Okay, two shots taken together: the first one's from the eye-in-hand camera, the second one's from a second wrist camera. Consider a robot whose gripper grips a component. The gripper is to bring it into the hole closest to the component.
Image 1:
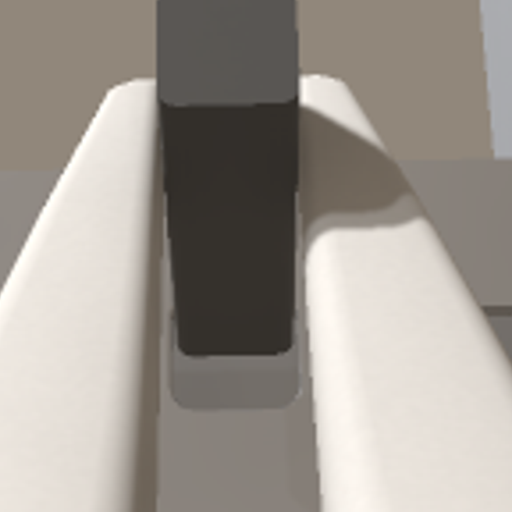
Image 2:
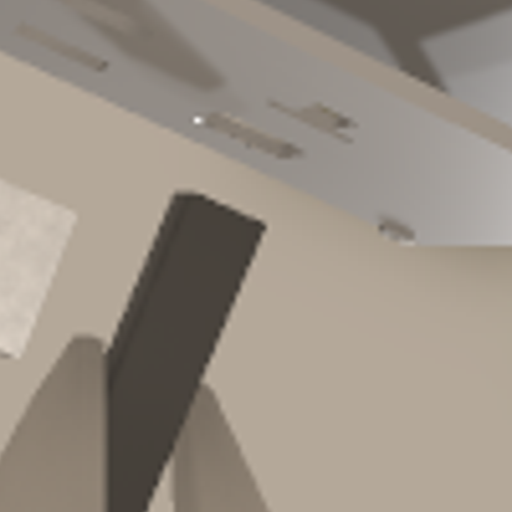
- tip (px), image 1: [233, 303]
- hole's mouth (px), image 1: [234, 350]
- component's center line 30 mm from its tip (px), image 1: [228, 101]
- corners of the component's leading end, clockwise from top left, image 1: [175, 253], [289, 250], [294, 354], [176, 357]
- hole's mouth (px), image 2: [250, 136]
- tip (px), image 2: [219, 209]
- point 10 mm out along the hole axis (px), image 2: [214, 220]
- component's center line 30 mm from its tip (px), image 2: [113, 461]
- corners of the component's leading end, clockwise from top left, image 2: [171, 193], [192, 190], [270, 225], [244, 226]
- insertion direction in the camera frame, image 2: [0.39, -0.92, -0.01]
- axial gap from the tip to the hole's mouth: 8.6 mm
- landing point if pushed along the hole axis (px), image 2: [249, 136]
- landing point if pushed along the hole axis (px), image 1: [235, 350]
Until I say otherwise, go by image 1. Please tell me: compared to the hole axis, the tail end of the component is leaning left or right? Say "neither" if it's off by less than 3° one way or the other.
neither
